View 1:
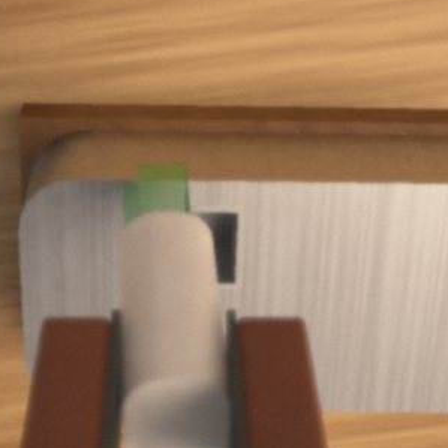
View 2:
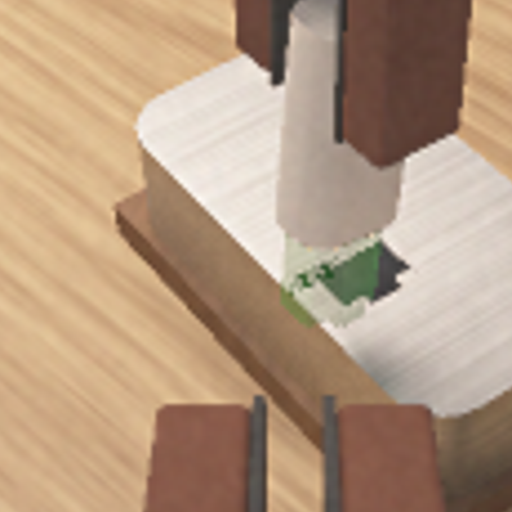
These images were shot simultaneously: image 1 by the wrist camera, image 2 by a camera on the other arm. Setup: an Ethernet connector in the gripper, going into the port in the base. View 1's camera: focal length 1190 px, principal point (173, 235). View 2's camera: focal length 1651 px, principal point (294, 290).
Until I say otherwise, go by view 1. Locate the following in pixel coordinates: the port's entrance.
(213, 248)
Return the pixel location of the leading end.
(162, 197)
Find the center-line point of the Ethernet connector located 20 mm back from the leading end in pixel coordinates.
(167, 284)
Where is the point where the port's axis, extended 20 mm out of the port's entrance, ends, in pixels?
(217, 312)
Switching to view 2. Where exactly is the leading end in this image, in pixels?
(326, 301)
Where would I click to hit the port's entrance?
(363, 272)
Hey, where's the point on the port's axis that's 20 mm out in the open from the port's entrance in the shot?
(362, 175)
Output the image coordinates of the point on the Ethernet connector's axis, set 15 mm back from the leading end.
(336, 216)
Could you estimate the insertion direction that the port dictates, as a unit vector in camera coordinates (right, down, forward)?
[0.04, 0.67, 0.74]
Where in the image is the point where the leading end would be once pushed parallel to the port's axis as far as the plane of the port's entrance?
(327, 344)
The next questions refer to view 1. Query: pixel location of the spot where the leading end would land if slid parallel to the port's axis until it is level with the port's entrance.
(162, 172)
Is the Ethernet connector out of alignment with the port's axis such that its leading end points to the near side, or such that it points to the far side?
Near side
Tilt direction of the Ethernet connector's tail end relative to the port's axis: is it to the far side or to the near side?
Far side
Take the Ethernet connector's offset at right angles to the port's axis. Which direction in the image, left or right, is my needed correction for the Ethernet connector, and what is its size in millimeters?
Right, 7 mm
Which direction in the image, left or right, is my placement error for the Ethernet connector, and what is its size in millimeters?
Left, 7 mm
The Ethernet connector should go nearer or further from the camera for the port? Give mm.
Further, 13 mm.
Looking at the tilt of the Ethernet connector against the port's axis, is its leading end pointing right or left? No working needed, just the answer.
Left
